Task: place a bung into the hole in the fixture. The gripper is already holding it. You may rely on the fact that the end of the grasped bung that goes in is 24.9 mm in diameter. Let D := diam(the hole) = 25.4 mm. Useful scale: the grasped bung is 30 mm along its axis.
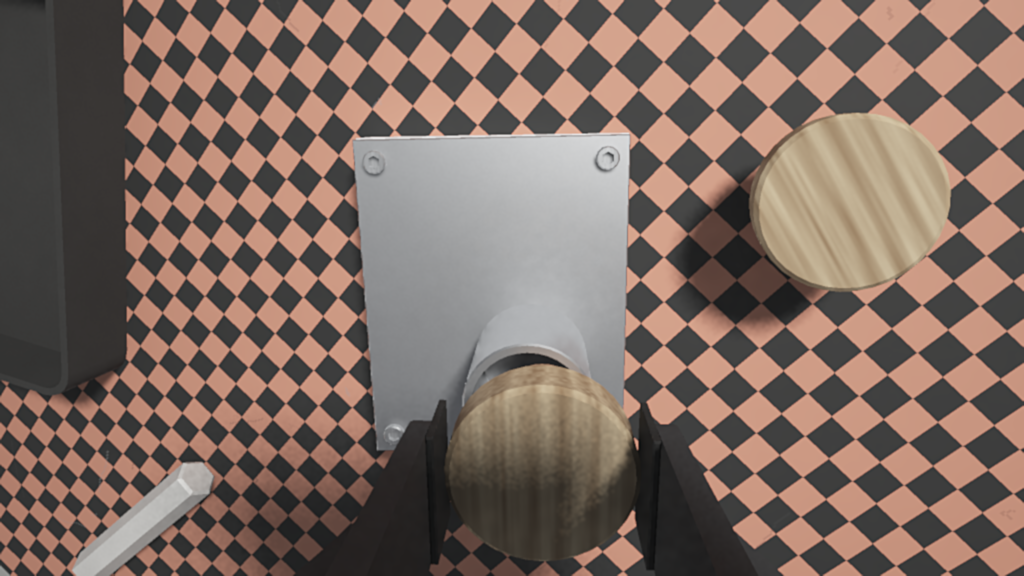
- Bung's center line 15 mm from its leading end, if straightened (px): (542, 439)
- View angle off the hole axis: 25°
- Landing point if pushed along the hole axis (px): (542, 406)
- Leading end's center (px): (542, 406)
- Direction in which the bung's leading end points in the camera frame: [0.05, -0.25, 0.97]
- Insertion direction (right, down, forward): [0.05, -0.25, 0.97]
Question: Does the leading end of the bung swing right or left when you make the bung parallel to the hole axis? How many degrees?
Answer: 0°
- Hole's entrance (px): (528, 406)
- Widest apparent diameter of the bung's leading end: 91 px
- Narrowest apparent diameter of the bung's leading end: 83 px
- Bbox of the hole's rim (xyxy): [471, 353, 585, 458]
